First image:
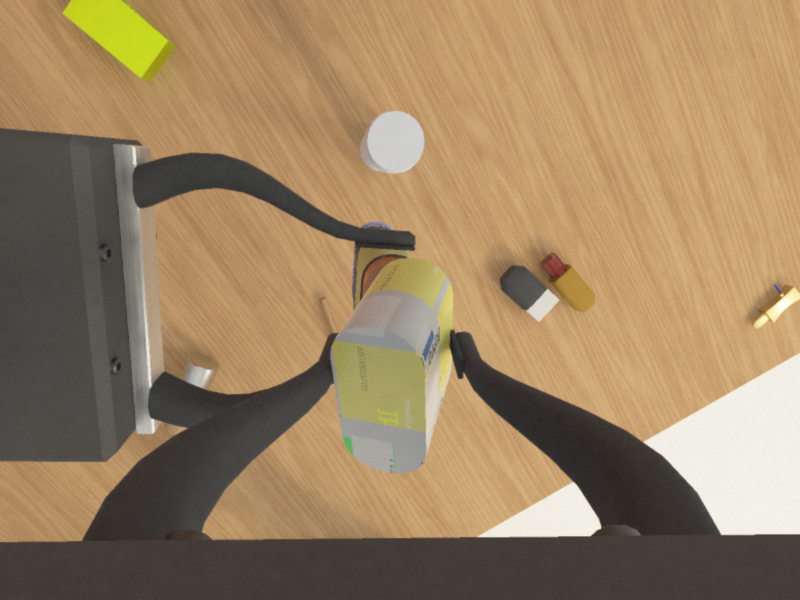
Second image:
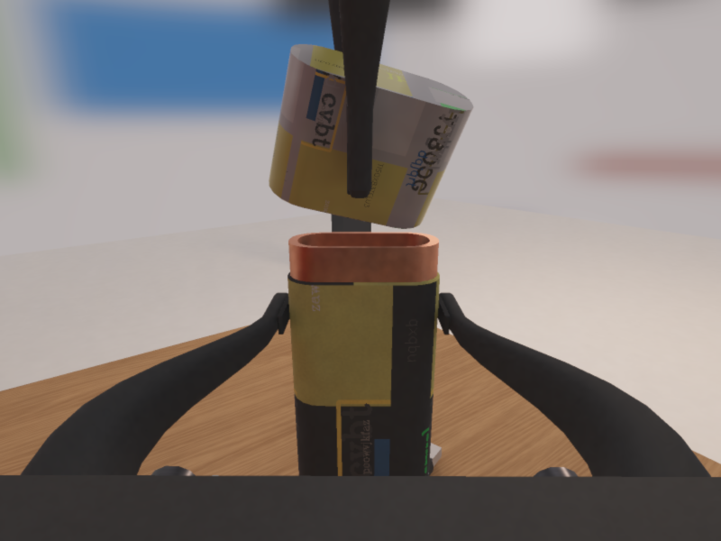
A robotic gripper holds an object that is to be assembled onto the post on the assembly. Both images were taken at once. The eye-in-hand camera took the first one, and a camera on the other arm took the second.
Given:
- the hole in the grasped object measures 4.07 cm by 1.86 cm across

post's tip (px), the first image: (391, 327)
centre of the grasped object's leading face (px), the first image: (415, 327)
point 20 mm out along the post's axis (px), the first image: (399, 354)
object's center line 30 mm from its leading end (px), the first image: (383, 400)
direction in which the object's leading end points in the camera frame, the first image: [0.27, -0.51, 0.82]
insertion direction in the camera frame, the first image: [-0.11, -0.28, 0.95]
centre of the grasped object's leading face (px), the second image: (348, 197)
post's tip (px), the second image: (363, 239)
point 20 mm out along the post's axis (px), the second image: (363, 162)
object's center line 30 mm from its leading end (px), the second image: (382, 86)
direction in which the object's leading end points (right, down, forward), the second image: [-0.28, 0.75, 0.61]
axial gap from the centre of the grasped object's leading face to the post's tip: 10.3 mm
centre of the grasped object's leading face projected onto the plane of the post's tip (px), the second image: (348, 234)
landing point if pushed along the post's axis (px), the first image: (410, 315)
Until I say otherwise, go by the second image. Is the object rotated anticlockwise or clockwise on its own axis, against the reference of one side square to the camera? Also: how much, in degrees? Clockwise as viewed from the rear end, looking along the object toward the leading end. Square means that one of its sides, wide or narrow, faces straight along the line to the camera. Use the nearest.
anticlockwise, 10°
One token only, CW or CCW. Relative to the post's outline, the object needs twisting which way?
CW
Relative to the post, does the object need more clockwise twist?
Yes.
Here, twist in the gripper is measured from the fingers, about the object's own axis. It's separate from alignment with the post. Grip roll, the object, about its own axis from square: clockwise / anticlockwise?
anticlockwise
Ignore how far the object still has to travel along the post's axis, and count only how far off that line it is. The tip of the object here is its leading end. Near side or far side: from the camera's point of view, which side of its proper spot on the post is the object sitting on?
Far side
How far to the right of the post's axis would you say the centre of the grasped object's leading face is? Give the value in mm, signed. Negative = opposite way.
-4.1
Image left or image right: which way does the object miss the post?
Image left
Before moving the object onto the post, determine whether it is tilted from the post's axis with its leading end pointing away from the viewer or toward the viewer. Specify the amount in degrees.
away, 22°
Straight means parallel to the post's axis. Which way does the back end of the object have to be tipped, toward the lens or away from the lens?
Away from the lens
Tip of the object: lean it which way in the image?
Right
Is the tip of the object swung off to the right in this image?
No.
